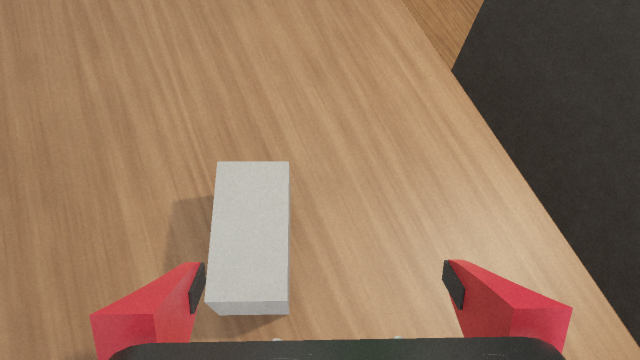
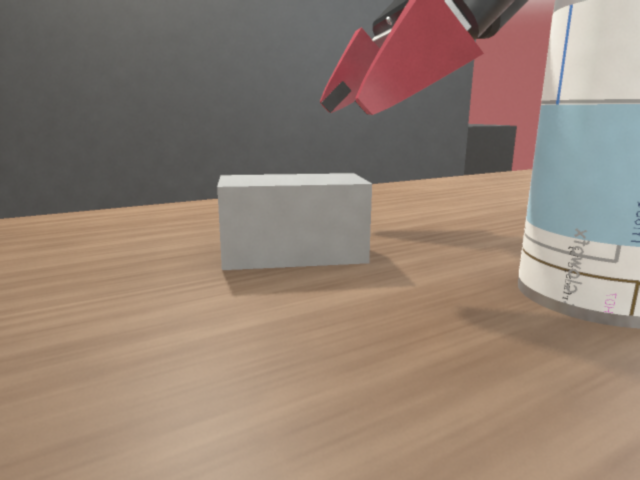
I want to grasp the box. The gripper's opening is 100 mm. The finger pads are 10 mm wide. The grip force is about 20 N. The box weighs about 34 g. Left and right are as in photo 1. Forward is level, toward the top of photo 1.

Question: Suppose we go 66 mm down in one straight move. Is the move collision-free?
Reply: No.
